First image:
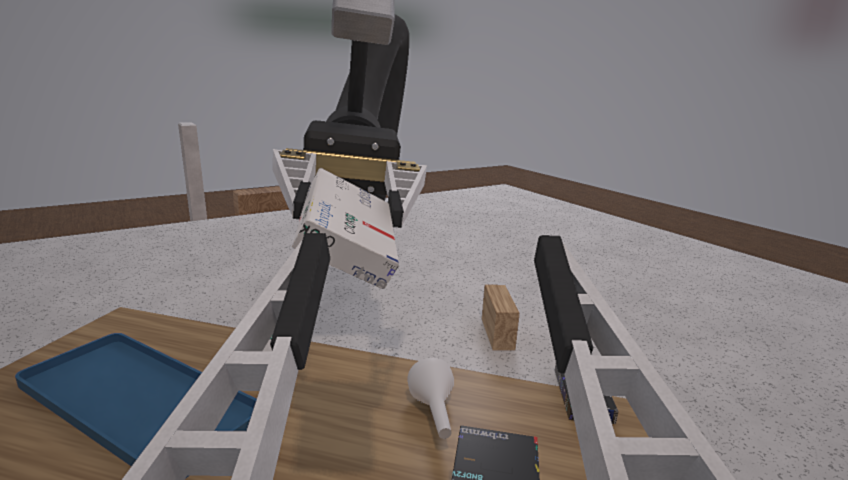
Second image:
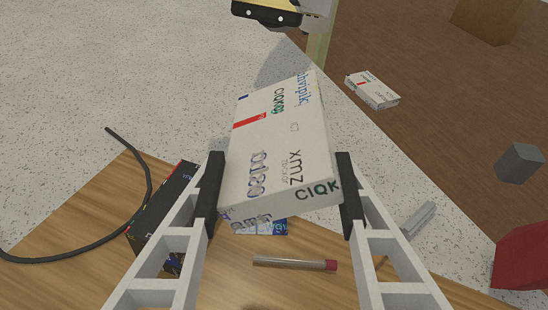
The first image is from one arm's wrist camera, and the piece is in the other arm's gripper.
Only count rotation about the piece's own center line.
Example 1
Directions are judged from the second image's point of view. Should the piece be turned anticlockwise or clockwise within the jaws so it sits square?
clockwise

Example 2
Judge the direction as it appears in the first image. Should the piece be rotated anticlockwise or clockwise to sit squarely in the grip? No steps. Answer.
anticlockwise
